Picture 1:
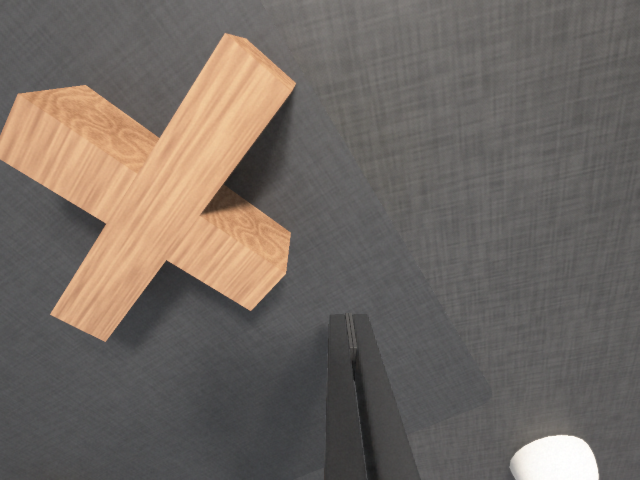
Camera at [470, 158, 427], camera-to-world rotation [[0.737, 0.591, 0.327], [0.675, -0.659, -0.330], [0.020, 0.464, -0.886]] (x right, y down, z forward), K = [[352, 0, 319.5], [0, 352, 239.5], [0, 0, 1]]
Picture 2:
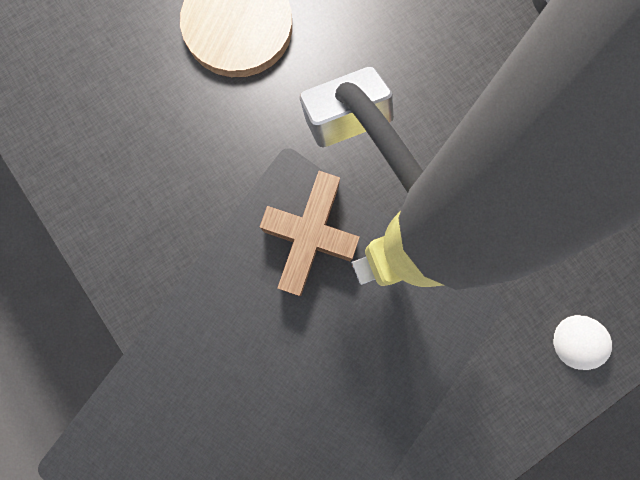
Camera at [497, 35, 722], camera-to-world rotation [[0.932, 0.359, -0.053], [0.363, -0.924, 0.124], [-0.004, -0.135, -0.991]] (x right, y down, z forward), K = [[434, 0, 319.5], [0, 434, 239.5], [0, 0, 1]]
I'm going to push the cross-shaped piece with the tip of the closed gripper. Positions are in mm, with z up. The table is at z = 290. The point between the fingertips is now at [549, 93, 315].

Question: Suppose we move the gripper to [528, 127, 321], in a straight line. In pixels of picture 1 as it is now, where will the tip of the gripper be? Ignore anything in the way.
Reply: [375, 254]

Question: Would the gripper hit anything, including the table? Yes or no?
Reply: No

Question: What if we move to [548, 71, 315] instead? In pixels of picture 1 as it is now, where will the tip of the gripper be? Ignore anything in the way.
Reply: [311, 357]

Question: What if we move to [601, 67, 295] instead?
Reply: [381, 381]
